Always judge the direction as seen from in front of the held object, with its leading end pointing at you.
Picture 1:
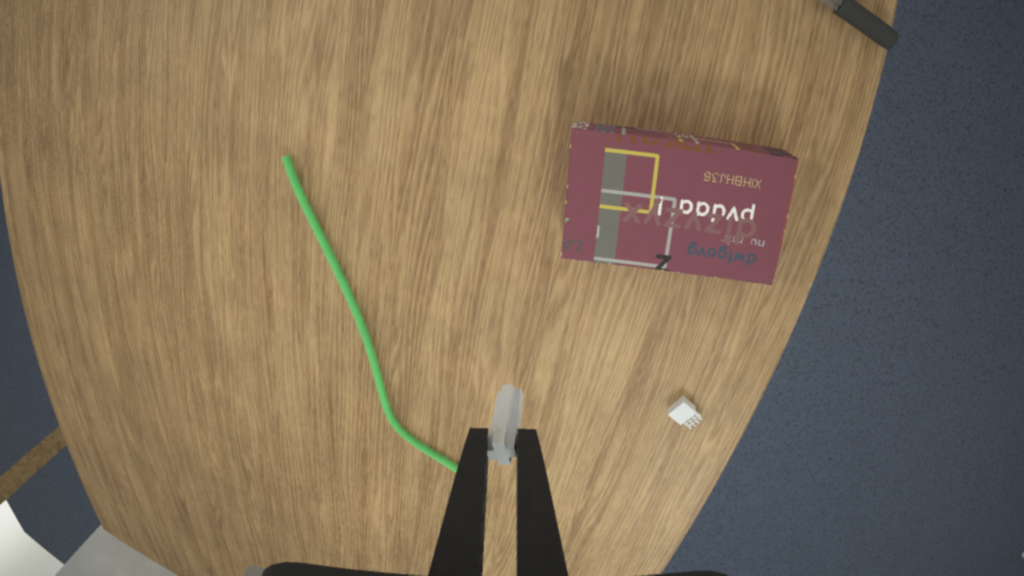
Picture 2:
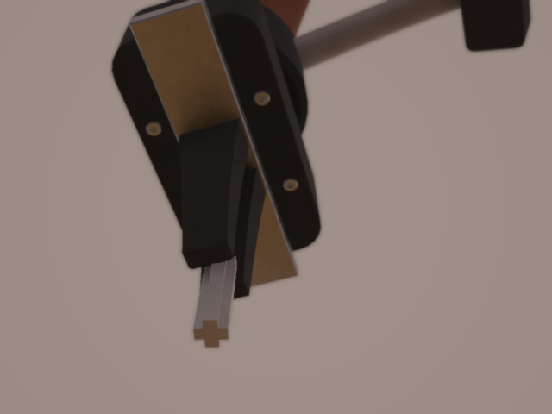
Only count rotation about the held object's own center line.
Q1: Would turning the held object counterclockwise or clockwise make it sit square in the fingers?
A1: counterclockwise
